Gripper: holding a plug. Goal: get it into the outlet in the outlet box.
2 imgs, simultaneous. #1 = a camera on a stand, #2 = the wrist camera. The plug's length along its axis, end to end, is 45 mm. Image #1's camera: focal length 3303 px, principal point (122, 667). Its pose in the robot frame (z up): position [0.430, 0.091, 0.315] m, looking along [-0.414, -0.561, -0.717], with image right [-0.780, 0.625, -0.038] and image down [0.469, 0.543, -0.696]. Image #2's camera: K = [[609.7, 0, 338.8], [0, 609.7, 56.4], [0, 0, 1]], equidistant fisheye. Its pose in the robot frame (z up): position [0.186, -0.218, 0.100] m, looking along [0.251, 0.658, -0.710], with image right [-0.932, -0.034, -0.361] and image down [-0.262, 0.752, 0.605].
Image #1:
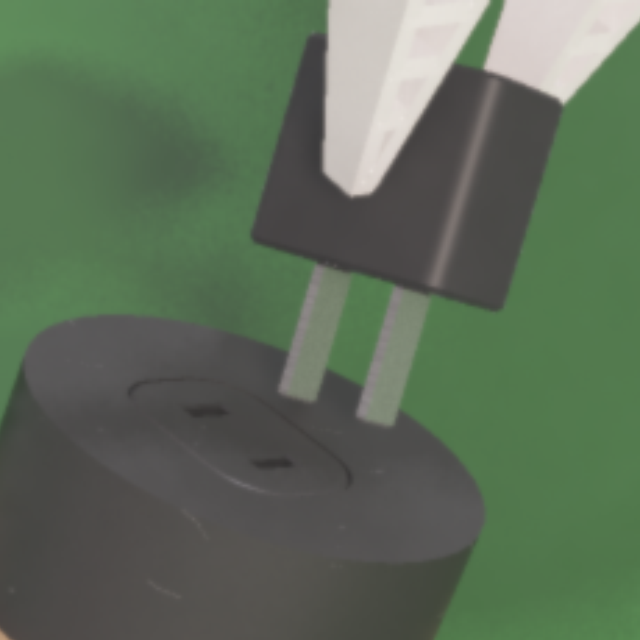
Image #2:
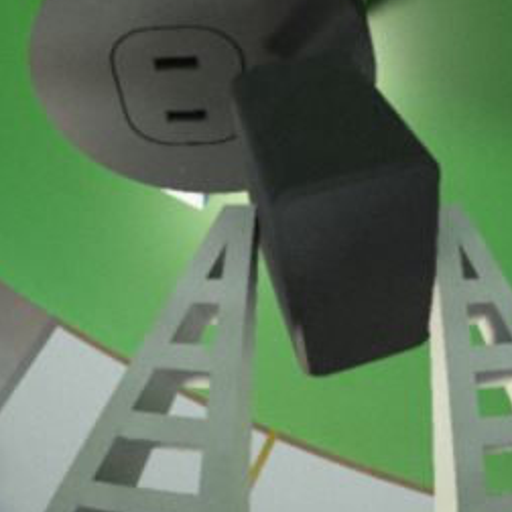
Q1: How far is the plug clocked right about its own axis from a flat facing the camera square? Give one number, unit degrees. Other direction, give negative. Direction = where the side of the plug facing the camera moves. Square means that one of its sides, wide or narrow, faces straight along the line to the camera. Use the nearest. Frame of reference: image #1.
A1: -35

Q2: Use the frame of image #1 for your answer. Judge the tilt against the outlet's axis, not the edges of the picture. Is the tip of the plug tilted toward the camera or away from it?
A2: toward

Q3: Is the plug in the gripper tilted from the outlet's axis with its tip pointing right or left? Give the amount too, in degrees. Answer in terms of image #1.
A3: 5° right

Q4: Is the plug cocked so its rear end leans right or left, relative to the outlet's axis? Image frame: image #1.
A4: left

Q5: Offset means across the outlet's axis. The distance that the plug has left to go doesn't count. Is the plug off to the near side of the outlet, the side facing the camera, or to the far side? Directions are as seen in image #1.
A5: far

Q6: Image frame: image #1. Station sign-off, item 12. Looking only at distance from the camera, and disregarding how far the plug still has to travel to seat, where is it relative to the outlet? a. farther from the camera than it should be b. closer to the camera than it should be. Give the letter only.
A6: a
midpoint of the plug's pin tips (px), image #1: (334, 411)
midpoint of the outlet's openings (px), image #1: (240, 435)
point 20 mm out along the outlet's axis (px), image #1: (295, 292)
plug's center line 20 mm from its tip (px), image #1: (379, 259)
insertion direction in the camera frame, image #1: [-0.32, 0.83, 0.45]
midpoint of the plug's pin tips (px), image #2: (274, 98)
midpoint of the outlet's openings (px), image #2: (181, 91)
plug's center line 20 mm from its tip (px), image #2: (305, 163)
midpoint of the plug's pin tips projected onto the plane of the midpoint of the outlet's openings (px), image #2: (274, 88)
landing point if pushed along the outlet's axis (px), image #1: (327, 428)

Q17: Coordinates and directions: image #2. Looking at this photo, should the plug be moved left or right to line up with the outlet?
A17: It should be moved left.

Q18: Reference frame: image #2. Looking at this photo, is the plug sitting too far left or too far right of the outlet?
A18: It's sitting too far right.

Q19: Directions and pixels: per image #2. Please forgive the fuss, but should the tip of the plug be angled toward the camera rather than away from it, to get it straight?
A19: Yes

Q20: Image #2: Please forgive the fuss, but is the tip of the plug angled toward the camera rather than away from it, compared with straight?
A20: No
